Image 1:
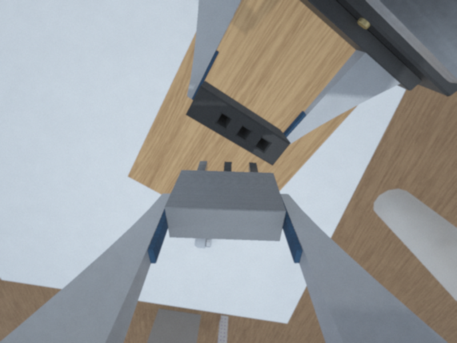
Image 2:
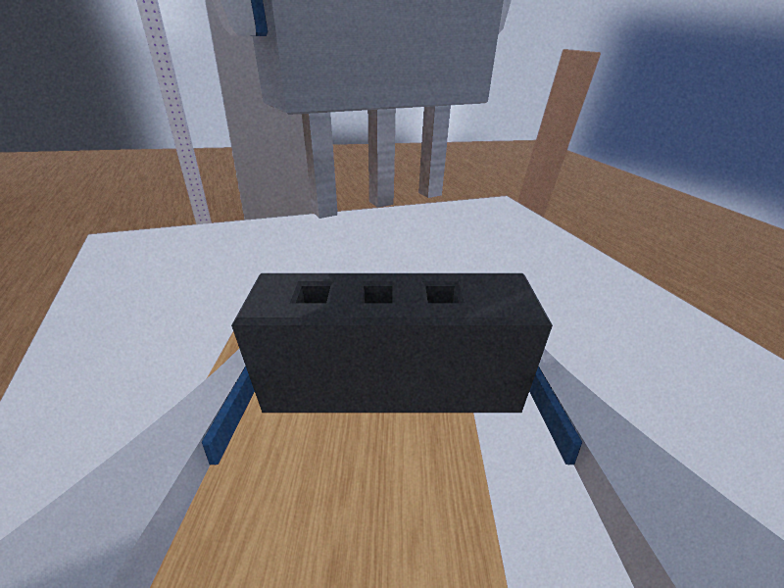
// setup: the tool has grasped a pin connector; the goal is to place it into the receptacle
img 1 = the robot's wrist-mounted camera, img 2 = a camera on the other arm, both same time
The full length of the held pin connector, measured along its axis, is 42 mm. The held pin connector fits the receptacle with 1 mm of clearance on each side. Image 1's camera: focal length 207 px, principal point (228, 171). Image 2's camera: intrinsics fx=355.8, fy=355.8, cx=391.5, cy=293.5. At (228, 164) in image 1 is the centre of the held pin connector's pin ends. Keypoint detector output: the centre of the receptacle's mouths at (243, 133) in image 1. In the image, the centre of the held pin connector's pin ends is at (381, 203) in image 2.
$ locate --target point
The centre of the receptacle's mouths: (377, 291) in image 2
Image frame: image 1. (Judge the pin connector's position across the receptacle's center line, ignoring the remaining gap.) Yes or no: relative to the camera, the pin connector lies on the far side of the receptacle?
Yes
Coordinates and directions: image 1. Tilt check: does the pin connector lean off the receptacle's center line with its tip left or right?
Right
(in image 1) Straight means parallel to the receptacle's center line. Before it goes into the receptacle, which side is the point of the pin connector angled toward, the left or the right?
It's angled toward the right.
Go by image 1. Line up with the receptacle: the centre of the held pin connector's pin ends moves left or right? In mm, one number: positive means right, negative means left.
9.7
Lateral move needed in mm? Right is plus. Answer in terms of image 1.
9.7 mm
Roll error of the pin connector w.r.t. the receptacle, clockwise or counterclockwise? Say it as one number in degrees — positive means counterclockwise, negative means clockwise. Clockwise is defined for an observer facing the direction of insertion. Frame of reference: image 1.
30
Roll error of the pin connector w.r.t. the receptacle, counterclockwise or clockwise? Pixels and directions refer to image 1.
Counterclockwise
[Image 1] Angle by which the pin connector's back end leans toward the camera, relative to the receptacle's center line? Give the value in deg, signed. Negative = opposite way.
-1
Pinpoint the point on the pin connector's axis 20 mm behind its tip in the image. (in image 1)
(226, 187)
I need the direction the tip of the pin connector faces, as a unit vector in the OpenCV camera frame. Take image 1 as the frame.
[0.02, -0.49, 0.87]
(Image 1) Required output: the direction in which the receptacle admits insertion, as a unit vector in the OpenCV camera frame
[-0.01, -0.48, 0.88]
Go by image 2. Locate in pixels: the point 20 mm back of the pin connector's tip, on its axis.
(381, 88)
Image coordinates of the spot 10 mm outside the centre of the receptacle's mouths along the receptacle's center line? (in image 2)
(376, 243)
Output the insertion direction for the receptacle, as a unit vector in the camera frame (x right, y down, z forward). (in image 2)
[0.00, 0.81, 0.59]
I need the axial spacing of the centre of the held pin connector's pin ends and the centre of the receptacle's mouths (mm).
11.2
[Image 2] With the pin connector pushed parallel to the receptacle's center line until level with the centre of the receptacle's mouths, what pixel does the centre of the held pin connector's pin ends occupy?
(382, 252)
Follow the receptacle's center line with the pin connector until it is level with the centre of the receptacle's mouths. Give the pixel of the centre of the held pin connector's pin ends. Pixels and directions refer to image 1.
(227, 155)
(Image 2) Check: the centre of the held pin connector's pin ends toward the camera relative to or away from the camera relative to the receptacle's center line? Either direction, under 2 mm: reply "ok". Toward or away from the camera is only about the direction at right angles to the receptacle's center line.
Away
